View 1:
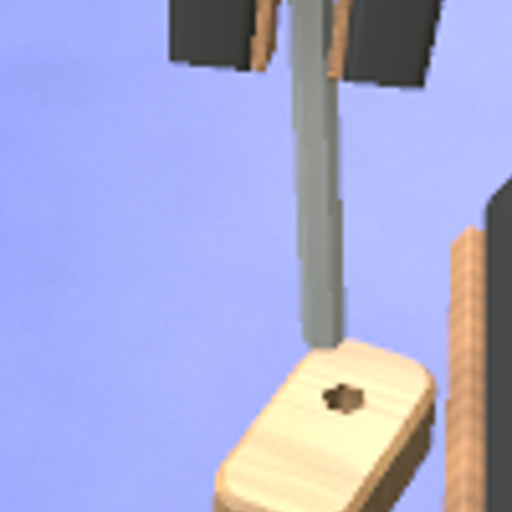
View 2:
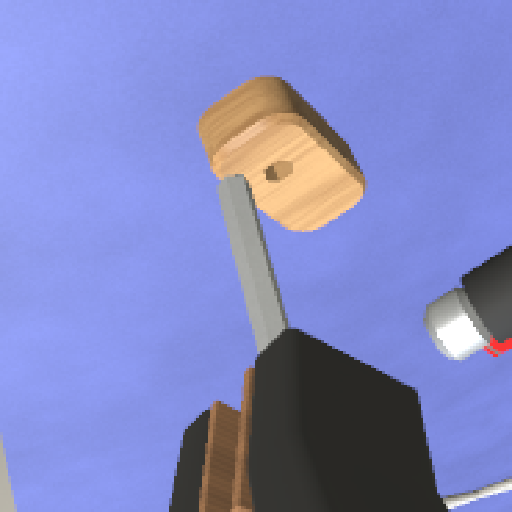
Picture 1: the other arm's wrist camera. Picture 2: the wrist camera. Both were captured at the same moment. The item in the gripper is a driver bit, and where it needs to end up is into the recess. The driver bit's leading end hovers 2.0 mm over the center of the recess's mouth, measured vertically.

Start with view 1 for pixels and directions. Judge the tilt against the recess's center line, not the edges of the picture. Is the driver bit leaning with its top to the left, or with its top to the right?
Top to the left
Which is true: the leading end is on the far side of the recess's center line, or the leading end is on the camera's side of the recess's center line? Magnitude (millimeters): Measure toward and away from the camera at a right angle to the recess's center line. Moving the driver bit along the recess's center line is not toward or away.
far side, 8.6 mm
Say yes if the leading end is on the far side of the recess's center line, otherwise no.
yes
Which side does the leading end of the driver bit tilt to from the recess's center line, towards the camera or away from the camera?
towards
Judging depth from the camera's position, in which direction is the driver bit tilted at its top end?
Away from the camera's position
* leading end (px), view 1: [323, 340]
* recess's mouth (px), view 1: [344, 399]
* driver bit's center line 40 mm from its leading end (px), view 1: [314, 67]
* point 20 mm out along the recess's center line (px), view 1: [353, 270]
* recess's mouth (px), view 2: [279, 171]
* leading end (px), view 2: [232, 183]
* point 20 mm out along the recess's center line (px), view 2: [318, 264]
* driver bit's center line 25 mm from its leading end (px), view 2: [267, 313]
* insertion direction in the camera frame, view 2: [-0.33, -0.76, 0.57]
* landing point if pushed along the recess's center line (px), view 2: [229, 174]
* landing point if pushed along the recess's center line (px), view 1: [322, 352]
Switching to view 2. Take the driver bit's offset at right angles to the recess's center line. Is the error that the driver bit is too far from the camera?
No
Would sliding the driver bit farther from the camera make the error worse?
No
